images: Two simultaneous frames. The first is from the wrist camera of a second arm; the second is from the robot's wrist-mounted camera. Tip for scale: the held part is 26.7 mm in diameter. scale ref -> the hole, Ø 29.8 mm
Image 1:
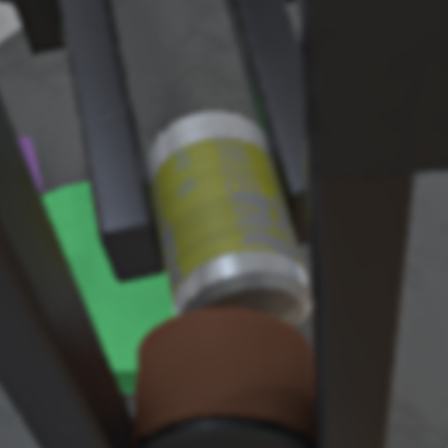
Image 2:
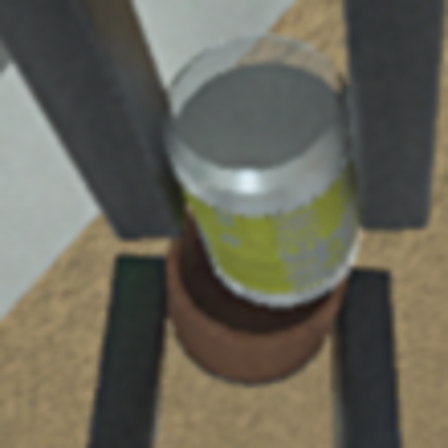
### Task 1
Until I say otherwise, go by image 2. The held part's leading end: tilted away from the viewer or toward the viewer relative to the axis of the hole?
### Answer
Away

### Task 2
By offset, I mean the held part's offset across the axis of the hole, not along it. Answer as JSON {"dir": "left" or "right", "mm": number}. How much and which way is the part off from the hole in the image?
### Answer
{"dir": "right", "mm": 4}

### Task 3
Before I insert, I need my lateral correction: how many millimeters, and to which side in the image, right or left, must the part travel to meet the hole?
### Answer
4 mm, left
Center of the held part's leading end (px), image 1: (246, 322)
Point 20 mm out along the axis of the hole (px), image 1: (224, 270)
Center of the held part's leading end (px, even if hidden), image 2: (285, 240)
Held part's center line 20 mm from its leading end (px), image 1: (227, 240)
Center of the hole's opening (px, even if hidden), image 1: (225, 357)
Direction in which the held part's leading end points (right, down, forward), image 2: [0.04, 0.46, 0.89]
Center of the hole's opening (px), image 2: (258, 260)
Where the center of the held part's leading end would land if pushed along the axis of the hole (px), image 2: (281, 259)
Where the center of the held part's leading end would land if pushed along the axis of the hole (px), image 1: (247, 357)
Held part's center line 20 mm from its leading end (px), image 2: (272, 184)
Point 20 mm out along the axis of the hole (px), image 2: (266, 206)

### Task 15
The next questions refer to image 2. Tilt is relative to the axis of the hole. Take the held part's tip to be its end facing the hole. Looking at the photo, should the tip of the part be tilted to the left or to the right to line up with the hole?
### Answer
To the left.
